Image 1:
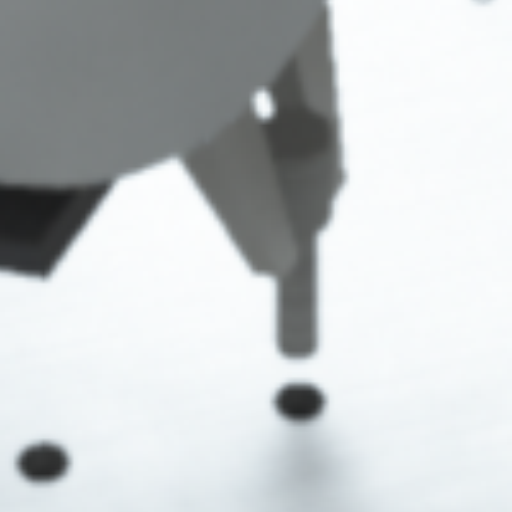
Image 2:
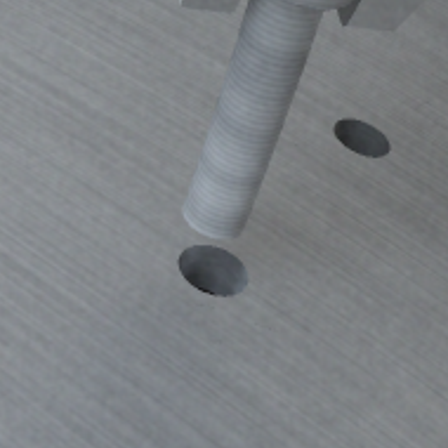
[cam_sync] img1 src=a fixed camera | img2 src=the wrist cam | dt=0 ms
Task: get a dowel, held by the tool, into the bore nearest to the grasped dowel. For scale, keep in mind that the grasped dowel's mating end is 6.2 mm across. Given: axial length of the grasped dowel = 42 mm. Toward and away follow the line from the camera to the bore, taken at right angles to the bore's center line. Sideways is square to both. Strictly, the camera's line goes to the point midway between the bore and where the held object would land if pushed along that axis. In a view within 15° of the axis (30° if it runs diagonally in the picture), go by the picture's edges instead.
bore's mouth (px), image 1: [299, 401]
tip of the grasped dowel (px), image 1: [298, 344]
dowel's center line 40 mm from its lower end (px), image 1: [294, 142]
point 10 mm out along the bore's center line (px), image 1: [299, 353]
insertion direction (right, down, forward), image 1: [0.00, 0.70, 0.72]
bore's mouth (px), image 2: [213, 270]
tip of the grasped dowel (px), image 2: [213, 217]
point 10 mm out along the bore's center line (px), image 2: [241, 193]
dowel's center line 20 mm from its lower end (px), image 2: [274, 41]
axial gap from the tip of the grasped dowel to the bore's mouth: 8.2 mm
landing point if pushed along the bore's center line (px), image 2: [191, 280]
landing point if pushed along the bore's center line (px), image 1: [298, 383]

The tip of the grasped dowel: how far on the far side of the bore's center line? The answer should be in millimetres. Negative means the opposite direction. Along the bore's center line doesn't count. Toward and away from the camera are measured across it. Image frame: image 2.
-2.7

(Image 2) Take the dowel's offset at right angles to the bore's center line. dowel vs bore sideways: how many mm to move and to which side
1.8 mm, right

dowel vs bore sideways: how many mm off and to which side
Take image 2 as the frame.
1.8 mm, left

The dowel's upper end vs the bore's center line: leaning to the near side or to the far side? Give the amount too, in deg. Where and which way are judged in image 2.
0°

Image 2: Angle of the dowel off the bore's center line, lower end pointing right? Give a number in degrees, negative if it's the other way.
0

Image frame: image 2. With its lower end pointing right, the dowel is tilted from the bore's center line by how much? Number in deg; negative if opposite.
0

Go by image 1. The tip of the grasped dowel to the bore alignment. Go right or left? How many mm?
right, 0.2 mm

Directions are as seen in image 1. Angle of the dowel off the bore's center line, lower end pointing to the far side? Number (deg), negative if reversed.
0
